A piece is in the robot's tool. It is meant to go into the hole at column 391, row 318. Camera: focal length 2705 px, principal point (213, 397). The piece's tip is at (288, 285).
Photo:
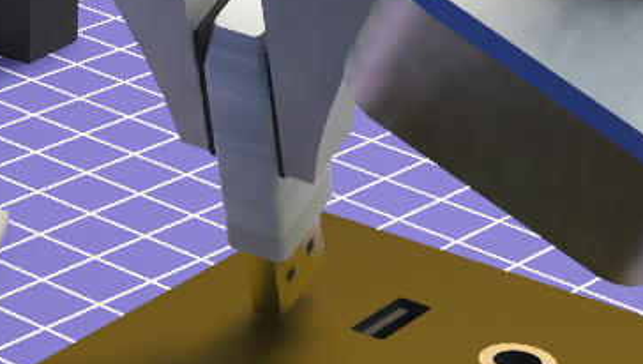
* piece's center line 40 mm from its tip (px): (262, 55)
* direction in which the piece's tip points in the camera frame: [0.10, 0.64, 0.76]
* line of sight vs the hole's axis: 64°
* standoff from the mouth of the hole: 2.5 mm
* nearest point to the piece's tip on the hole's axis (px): (393, 300)
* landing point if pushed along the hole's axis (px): (286, 302)

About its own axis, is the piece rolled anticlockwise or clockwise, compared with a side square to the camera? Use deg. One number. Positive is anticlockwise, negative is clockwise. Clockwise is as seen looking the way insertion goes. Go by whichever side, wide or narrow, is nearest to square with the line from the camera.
-33

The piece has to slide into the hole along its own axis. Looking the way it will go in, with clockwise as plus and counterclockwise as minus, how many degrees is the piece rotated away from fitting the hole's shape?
-5°

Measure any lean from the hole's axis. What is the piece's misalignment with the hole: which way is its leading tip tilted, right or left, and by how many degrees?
Right, 7 degrees

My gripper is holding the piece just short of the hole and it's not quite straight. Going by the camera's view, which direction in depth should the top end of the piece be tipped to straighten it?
Away from the camera

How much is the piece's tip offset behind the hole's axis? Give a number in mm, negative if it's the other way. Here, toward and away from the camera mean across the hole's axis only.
2.0

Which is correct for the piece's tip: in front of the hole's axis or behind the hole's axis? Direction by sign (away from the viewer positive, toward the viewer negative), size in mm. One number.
2.0
